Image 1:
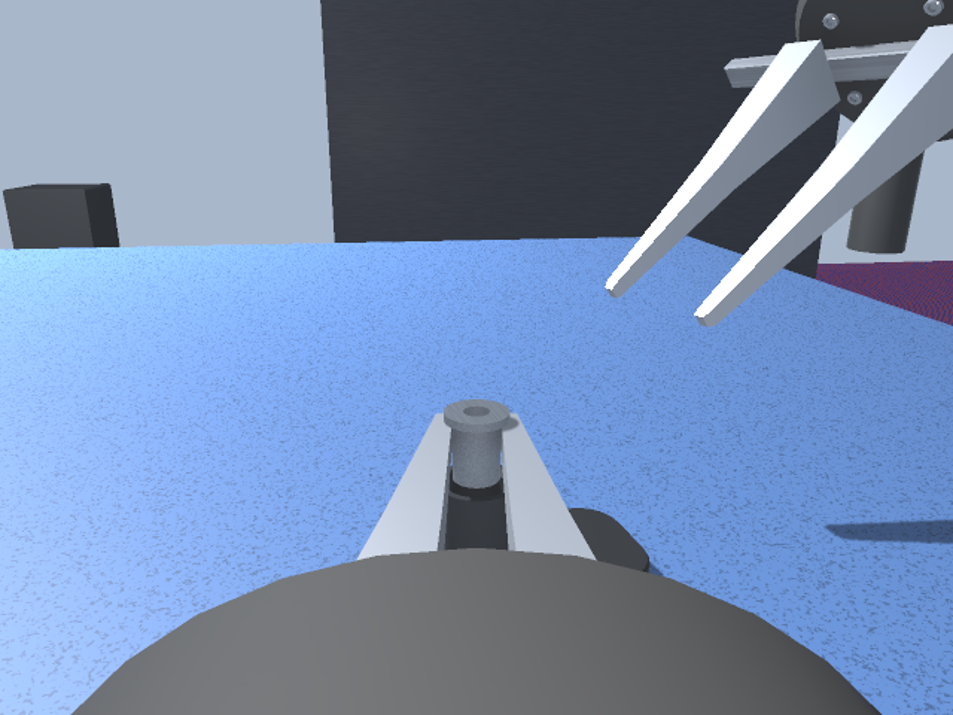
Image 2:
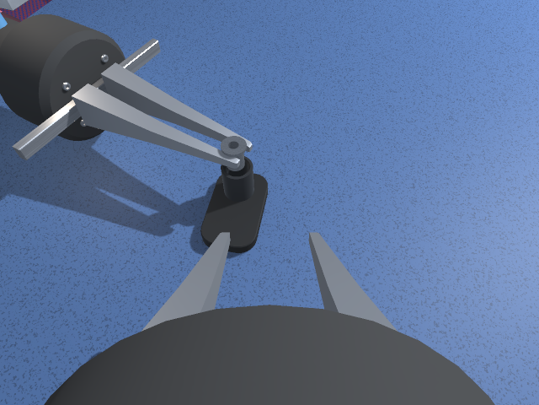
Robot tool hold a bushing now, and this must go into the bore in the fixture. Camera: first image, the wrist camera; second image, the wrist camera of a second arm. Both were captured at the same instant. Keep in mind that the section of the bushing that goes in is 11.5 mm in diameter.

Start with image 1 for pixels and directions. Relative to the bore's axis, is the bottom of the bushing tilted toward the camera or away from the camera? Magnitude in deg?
0°
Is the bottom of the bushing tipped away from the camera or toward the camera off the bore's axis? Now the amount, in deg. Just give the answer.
0°
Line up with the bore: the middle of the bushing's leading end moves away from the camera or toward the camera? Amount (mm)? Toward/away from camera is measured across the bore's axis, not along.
away, 1 mm
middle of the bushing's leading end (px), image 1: x=476, y=476
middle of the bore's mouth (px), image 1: x=477, y=480
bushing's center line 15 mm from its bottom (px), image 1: x=476, y=418
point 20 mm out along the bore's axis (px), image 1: x=477, y=403
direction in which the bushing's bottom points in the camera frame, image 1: [-0.01, 0.95, 0.30]
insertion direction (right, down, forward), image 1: [0.00, 0.95, 0.31]
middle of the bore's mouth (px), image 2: x=236, y=166
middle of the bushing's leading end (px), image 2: x=235, y=164
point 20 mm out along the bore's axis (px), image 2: x=234, y=144
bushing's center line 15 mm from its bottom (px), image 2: x=233, y=147
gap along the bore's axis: 1 mm
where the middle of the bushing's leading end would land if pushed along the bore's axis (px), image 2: x=235, y=165
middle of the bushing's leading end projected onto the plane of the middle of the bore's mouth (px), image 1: x=476, y=482
